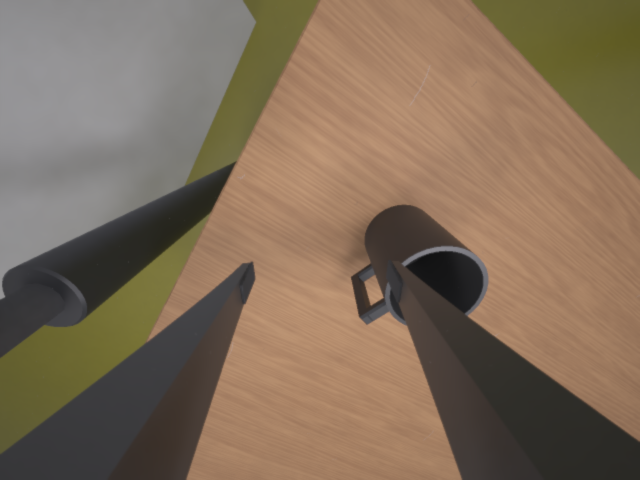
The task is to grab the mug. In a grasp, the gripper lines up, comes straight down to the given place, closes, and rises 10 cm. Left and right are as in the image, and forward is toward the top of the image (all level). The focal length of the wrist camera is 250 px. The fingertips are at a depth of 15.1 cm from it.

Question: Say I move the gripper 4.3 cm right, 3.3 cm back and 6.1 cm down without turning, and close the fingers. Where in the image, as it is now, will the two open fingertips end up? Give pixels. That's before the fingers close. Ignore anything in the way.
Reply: (323, 264) and (414, 263)

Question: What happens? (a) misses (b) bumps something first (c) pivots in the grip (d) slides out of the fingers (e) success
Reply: e

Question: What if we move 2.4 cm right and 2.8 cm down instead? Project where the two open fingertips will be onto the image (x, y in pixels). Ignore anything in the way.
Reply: (297, 249) and (411, 247)

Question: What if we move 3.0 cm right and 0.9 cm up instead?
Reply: (304, 278) and (443, 276)

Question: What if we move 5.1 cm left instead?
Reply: (170, 270) and (302, 268)

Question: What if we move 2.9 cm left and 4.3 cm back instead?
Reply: (219, 323) and (337, 322)
